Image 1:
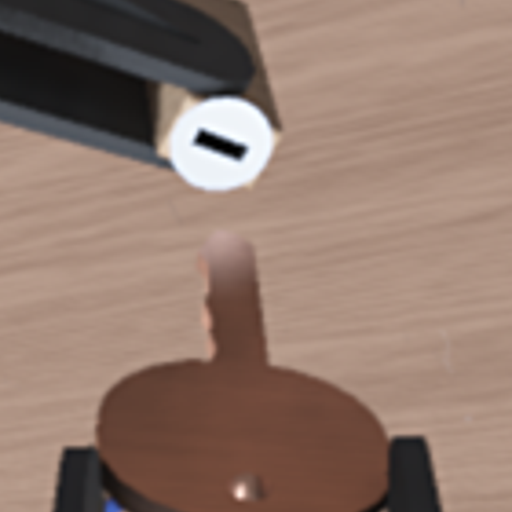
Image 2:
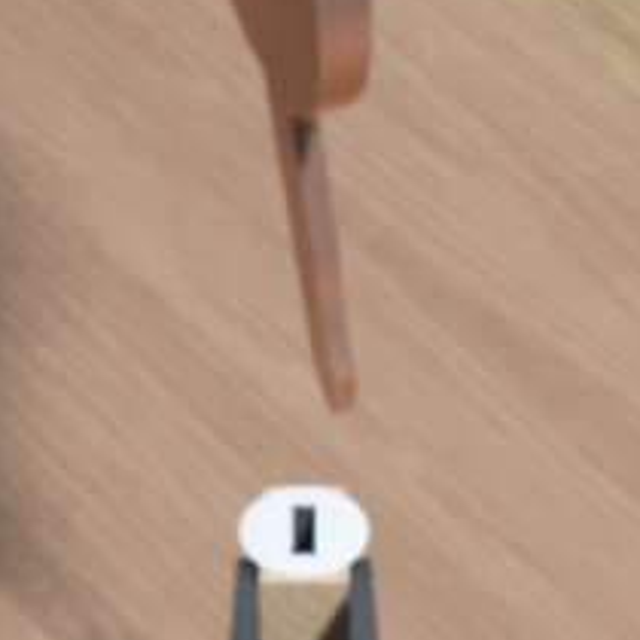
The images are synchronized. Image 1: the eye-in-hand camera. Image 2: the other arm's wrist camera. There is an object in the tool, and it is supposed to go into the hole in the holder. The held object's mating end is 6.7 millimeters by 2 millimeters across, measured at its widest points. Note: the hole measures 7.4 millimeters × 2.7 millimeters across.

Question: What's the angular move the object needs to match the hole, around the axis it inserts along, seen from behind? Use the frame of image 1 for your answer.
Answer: 19 degrees clockwise
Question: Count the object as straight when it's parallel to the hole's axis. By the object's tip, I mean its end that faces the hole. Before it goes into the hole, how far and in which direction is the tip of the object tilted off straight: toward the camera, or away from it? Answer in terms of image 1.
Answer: 11° away from the camera
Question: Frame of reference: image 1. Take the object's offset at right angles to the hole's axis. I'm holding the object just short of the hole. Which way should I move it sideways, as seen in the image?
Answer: Right.
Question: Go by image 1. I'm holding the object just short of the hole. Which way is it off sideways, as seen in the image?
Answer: Left.
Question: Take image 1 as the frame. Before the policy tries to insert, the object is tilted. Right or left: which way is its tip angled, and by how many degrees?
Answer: Right, 3 degrees
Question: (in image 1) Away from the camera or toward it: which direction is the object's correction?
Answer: Toward the camera.
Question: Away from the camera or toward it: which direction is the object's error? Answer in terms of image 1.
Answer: Away from the camera.
